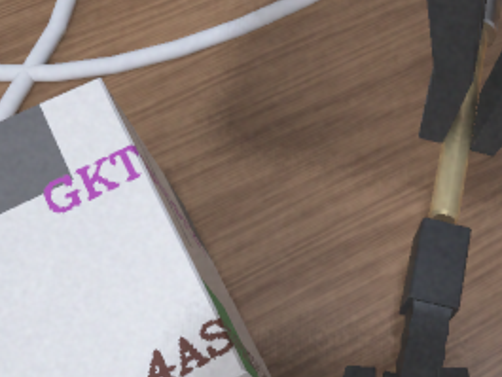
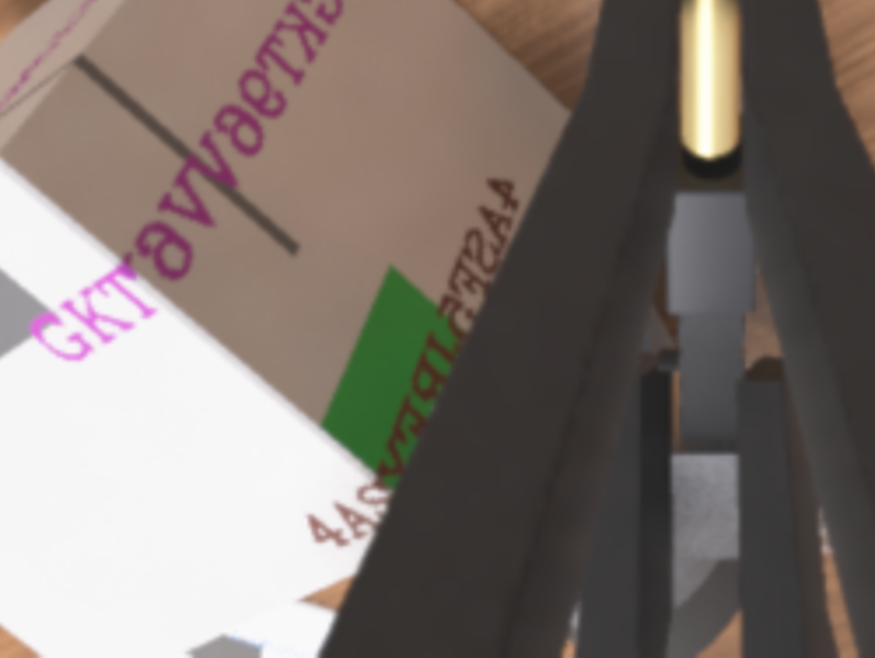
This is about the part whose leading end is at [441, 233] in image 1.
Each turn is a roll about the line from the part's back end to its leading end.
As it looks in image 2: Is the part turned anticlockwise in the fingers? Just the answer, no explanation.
yes
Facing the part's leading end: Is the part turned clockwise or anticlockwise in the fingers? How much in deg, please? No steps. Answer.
10° anticlockwise
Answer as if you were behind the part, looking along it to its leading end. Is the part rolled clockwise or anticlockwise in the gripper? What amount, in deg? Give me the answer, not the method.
10° clockwise
